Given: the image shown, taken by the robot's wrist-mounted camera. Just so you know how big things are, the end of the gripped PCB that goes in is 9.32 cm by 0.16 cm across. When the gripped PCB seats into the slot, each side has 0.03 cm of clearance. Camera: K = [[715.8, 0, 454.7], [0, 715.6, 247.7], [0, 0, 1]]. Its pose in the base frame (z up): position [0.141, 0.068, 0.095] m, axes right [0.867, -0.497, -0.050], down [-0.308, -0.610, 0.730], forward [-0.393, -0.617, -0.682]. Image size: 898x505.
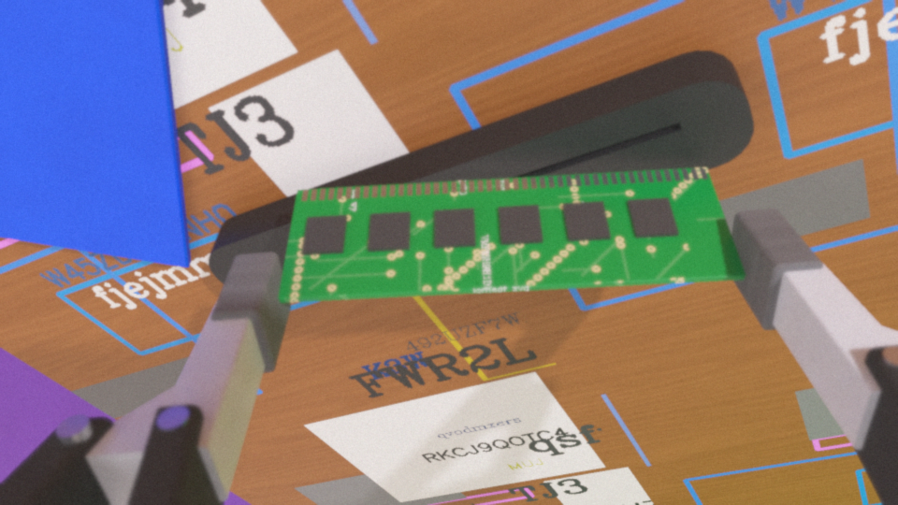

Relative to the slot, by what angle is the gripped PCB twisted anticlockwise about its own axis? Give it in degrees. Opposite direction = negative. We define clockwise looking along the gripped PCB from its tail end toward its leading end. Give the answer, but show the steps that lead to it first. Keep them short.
Across its leading end, its midline runs from (308,191) to (695,169)
Matched to the slot, that would run from (337,239) to (694,110)
So it's rolled about 23° clockwise
Answer: -23
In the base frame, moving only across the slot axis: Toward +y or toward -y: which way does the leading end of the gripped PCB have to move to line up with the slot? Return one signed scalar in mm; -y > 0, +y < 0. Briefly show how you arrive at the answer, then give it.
Move to the right ≈ -3.4 mm, along [0.88, -0.48, 0.00]
Move further from the camera ≈ 7.8 mm, along [-0.48, -0.88, 0.00]
y: -3.4 × -0.48 + 7.8 × -0.88 = -5.2 mm
Answer: 5.2
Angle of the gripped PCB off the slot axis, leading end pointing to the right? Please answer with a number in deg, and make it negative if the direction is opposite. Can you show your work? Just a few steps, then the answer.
Leading end at (500,180)
30 mm back along its center line: (509,283)
If it were straight, that would be at (499,280)
The difference has a component of 9.9 px to the right
At about 4.99 px/mm, that's 9.9 / 4.99 = 2.0 mm
Its tail end leans asin(2.0 / 30) = 4° that way, so its leading end points to the left
Answer: -4
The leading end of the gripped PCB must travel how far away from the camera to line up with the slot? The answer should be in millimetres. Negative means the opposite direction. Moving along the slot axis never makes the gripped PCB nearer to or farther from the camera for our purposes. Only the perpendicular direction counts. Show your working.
Leading end at (500,180), slot at (485,190)
Gap along the axis ≈ 5.3 mm
Pushed straight in, it lands at (500,165)
Its miss has a component of 24.7 px nearer to the camera
Scale that way ≈ 3.17 px/mm
Offset = 24.7 / 3.17 = 7.8 mm
Answer: 7.8
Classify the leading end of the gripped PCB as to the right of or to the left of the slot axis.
right
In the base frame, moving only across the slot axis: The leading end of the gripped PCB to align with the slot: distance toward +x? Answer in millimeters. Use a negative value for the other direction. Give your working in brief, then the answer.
Move to the right ≈ -3.4 mm, along [0.88, -0.48, 0.00]
Move further from the camera ≈ 7.8 mm, along [-0.48, -0.88, 0.00]
x: -3.4 × 0.88 + 7.8 × -0.48 = -6.7 mm
Answer: -6.7
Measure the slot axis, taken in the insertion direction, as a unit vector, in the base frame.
[0.00, 0.00, -1.00]
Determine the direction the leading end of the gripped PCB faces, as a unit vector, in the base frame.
[-0.04, 0.06, -1.00]
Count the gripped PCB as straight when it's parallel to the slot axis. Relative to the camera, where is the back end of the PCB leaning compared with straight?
Away from the camera
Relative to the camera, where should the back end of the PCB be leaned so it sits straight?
Toward the camera
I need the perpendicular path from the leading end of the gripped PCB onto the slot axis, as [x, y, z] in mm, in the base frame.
[-6.7, -5.2, 0.0]
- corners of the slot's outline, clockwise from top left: (327,238), (671,125), (673,132), (332,243)
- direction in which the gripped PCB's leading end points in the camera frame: [-0.02, -0.76, 0.66]
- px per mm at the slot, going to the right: 4.1
